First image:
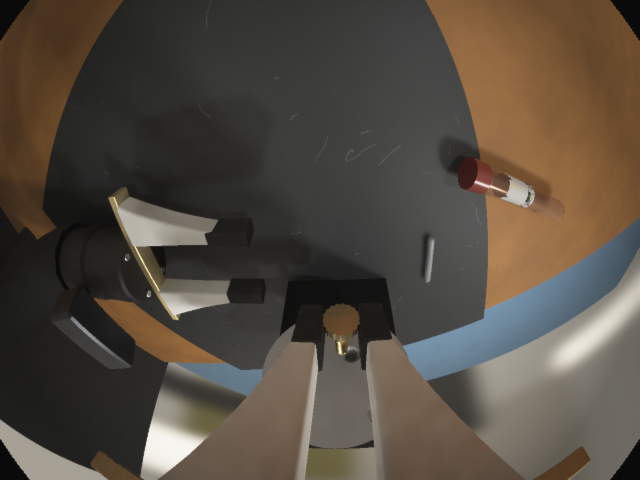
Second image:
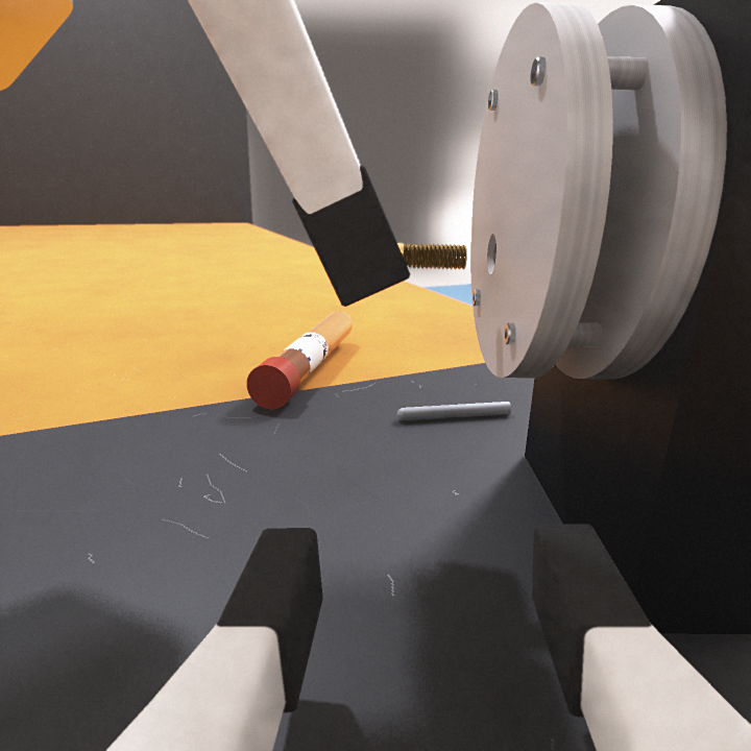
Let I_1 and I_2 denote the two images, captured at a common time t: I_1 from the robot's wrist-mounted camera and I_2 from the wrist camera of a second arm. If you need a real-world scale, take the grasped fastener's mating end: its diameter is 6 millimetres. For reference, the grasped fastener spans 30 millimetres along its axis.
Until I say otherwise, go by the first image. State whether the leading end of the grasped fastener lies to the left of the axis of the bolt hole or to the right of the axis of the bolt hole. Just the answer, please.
left
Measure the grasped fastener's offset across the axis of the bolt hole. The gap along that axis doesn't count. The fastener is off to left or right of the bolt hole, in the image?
Left
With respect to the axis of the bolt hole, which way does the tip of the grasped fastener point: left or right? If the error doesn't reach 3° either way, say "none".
none
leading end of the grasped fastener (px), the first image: (341, 349)
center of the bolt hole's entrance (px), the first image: (351, 354)
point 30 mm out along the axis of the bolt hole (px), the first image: (353, 327)
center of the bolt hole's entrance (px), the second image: (491, 254)
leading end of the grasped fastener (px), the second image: (465, 257)
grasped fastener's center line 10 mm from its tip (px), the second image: (422, 256)
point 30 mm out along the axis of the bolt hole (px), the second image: (367, 251)
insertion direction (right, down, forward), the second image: [1.00, 0.01, 0.02]
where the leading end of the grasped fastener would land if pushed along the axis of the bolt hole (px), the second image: (496, 257)
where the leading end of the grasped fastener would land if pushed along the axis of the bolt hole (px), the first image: (341, 354)
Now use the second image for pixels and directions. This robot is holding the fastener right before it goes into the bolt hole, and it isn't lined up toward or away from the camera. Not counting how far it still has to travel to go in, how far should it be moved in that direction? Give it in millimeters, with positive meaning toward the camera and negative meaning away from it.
-4.9 mm
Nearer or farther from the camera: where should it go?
farther
